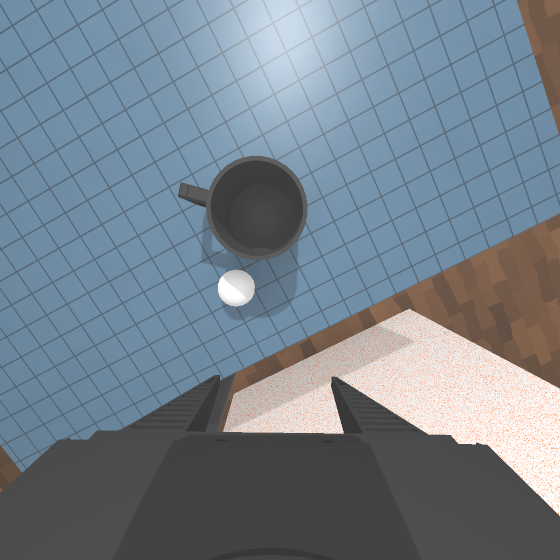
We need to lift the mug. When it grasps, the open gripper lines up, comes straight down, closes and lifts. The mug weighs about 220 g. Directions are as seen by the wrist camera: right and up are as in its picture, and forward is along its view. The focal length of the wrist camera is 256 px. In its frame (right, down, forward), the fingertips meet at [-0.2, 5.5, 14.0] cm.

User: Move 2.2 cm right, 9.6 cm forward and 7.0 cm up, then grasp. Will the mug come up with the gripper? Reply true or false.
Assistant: false
